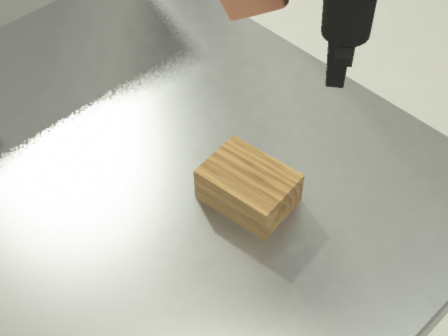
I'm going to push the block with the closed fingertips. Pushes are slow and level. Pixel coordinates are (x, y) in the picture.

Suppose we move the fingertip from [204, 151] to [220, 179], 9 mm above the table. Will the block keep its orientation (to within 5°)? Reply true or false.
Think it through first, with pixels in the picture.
In the picture, it goes mostly down.
The center of mass is at [248, 186]. Projected to the push's height, it's at [248, 191].
The push's line passes left of the center of mass.
Pushing down, left of the center of mass, turns it counterclockwise.
Answer: false
